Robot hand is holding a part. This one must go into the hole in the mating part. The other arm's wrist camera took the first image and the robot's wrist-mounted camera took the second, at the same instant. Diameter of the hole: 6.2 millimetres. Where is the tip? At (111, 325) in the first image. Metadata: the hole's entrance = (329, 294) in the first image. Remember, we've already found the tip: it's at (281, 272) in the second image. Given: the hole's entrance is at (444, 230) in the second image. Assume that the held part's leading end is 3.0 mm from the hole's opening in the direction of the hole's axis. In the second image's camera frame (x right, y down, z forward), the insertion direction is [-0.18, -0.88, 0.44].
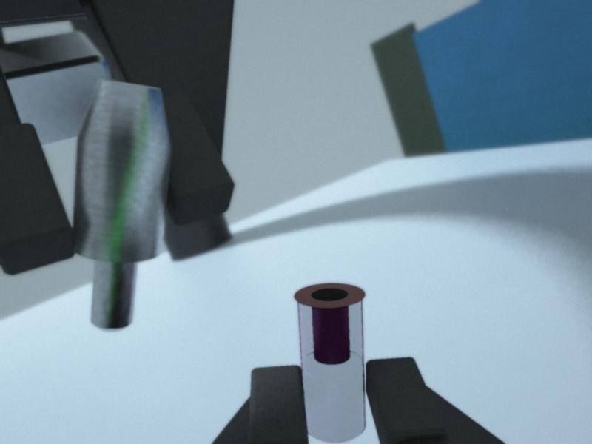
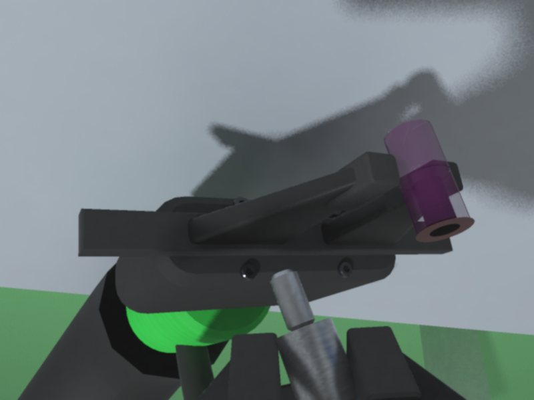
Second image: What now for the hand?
Swing the part's rear end 7° left and 9° closer to the camera, pivoting on its tip. Move the part 32.6 mm right and 10.1 mm farther from the camera. Then push it straight in.
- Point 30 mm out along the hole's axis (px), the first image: (321, 108)
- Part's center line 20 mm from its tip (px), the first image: (122, 180)
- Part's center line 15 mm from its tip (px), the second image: (311, 349)
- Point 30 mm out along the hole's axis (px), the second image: (504, 386)
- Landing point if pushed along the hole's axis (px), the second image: (278, 258)
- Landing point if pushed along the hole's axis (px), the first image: (114, 345)
